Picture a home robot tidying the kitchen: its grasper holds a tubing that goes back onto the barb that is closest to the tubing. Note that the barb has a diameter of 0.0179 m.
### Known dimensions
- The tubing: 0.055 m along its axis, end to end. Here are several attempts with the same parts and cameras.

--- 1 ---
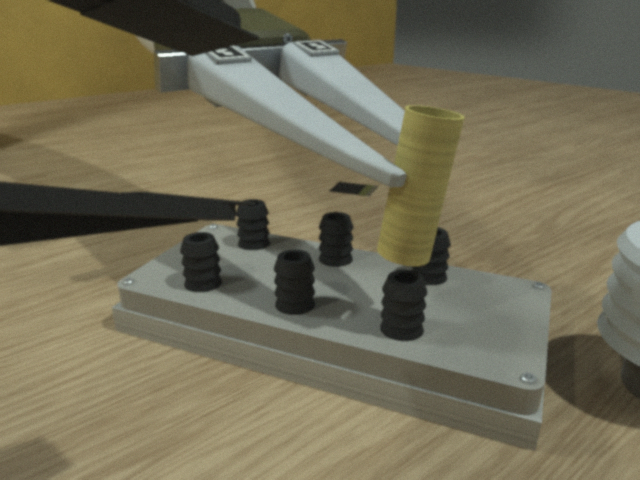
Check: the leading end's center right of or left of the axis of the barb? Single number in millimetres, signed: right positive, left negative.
-2
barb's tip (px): (405, 277)
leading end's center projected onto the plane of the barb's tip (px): (401, 275)
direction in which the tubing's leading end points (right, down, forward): [-0.13, 0.90, 0.41]

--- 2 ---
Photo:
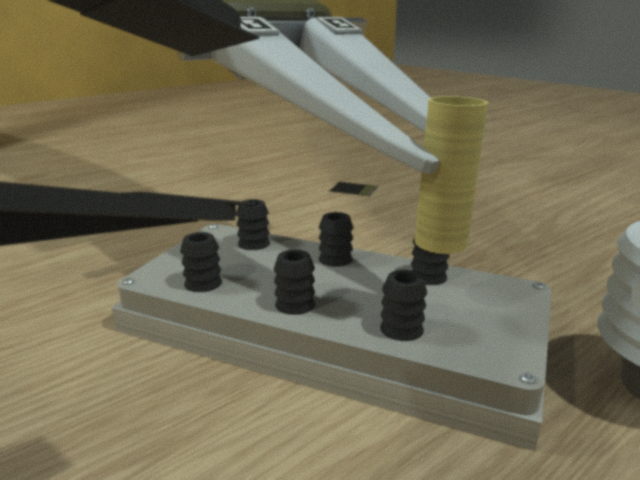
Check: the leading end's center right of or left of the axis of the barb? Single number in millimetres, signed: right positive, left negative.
+12
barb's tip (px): (405, 277)
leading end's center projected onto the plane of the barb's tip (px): (438, 269)
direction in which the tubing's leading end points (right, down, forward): [-0.02, 0.92, 0.40]

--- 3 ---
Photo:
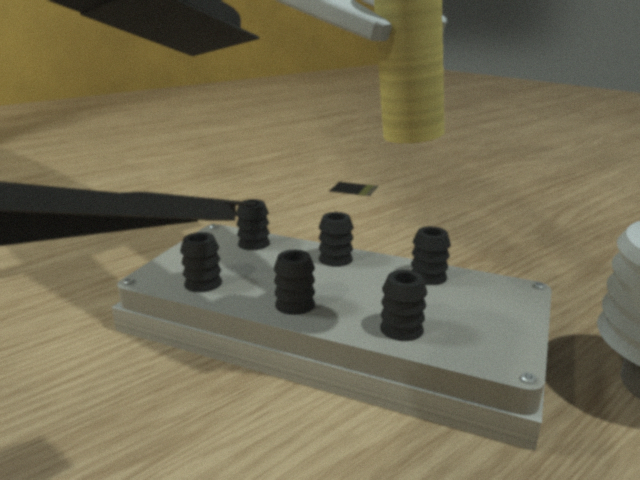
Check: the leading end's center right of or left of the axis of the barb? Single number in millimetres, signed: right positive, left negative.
-1
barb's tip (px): (405, 277)
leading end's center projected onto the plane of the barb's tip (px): (403, 282)
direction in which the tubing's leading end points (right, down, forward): [0.12, 0.90, 0.43]

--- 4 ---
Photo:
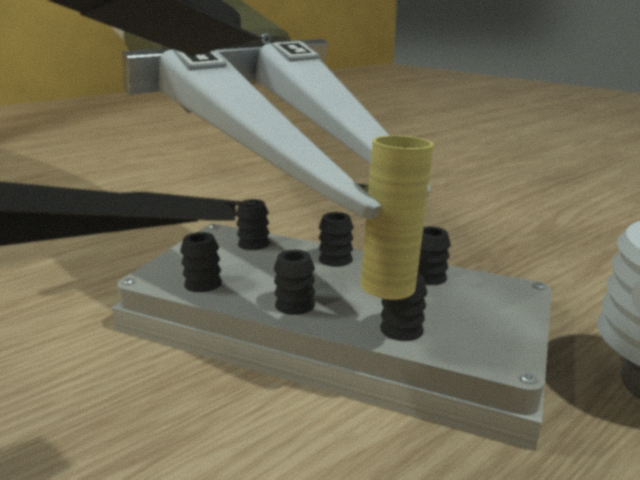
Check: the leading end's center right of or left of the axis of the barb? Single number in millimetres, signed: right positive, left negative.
-7
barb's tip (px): (405, 277)
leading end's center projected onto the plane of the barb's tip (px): (387, 288)
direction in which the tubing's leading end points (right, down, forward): [-0.04, 0.92, 0.38]

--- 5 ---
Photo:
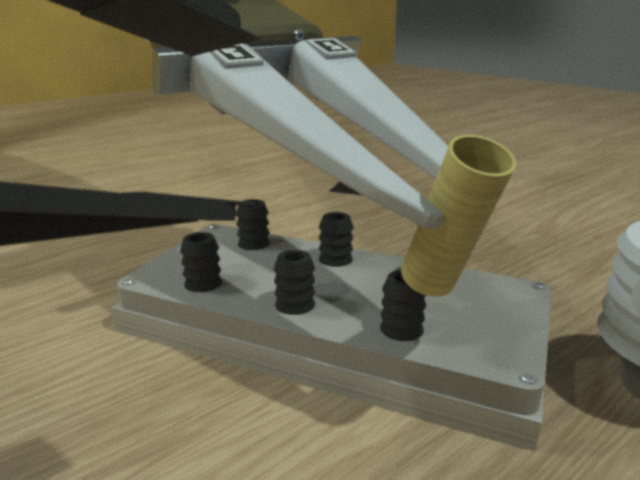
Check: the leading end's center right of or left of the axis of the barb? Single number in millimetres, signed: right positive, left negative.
+8
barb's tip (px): (405, 277)
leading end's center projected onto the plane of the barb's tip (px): (426, 290)
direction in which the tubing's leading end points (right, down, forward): [-0.15, 0.71, 0.69]

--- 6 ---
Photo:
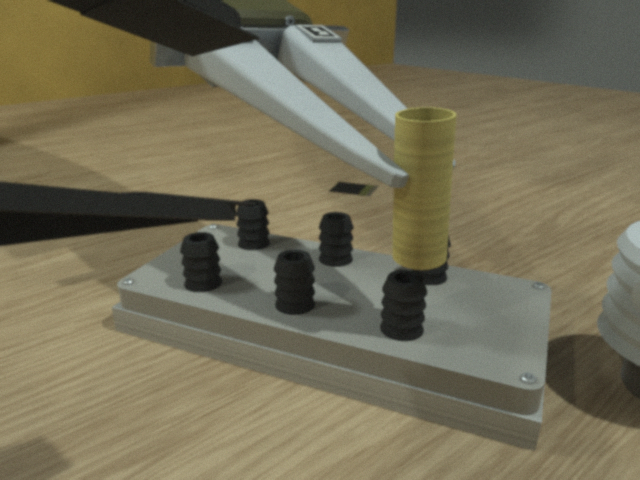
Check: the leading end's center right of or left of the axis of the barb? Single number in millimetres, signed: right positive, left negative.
+5
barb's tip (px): (405, 277)
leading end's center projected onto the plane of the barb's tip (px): (417, 277)
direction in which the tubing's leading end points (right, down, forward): [0.04, 0.90, 0.44]

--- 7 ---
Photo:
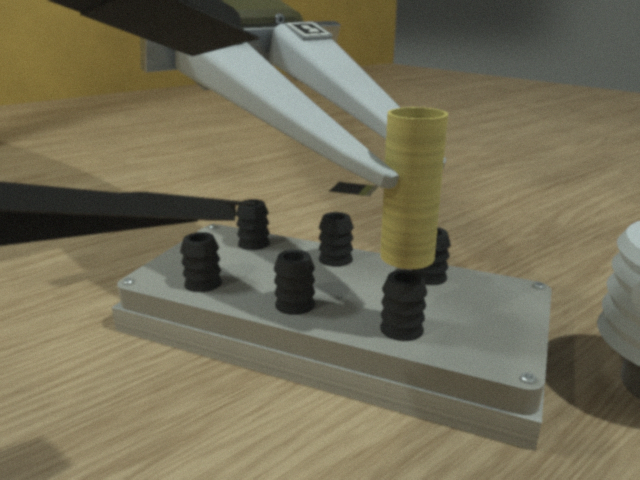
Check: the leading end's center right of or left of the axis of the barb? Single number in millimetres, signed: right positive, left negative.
0
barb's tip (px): (405, 277)
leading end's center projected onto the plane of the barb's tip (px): (405, 277)
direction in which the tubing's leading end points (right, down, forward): [0.00, 0.91, 0.41]

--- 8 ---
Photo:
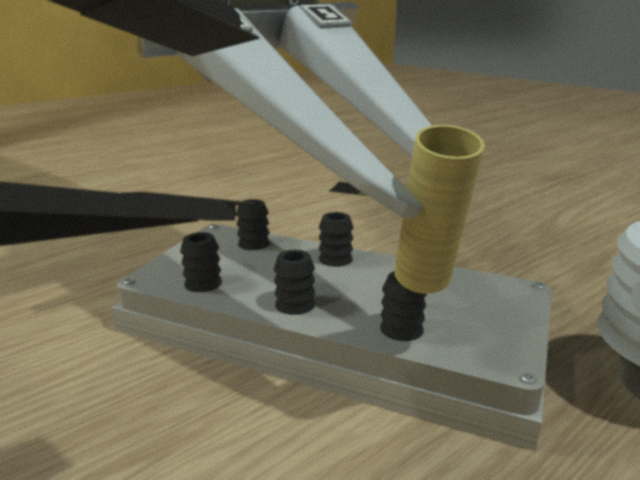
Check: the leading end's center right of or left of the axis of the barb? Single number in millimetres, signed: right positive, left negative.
+6
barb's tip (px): (405, 277)
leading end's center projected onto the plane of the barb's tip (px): (420, 292)
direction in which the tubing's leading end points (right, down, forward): [-0.02, 0.77, 0.64]
